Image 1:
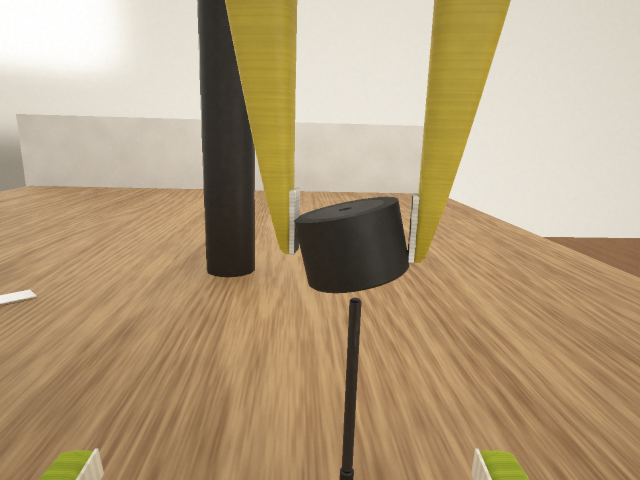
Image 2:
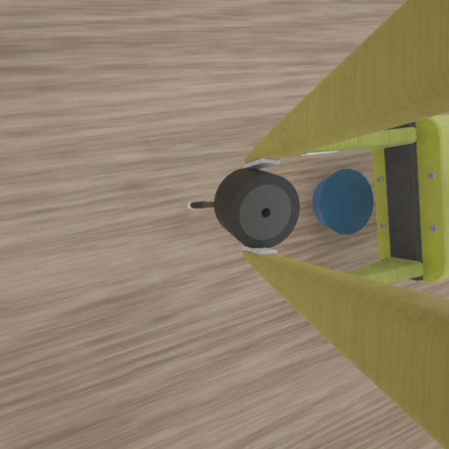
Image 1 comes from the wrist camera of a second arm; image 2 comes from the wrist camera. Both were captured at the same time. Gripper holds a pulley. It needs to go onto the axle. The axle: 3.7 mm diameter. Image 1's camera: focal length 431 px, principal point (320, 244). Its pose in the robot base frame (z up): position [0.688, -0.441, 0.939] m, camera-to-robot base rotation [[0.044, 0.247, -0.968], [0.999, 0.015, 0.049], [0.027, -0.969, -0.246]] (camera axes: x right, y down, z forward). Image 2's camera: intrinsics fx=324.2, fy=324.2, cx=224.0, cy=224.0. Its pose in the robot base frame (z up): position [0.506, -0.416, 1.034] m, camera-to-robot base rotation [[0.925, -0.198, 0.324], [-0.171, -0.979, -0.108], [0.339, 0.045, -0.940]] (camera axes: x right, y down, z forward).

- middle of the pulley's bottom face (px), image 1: (358, 274)
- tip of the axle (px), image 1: (355, 299)
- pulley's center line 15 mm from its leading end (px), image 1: (349, 227)
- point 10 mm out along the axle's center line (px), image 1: (357, 267)
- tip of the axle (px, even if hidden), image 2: (240, 203)
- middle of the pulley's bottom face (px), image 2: (245, 201)
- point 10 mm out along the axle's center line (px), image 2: (249, 202)
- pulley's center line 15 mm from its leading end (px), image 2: (260, 209)
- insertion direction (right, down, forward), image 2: [-0.34, -0.04, 0.94]
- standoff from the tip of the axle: 0.76 cm
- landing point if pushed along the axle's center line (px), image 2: (239, 202)
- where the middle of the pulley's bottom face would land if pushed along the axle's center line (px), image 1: (357, 298)

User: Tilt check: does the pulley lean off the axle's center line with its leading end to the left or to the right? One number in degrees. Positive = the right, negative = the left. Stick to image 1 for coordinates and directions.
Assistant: 14

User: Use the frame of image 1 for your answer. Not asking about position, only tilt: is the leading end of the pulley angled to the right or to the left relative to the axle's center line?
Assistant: right

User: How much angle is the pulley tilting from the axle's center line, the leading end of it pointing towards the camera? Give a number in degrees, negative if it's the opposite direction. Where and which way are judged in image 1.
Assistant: 0
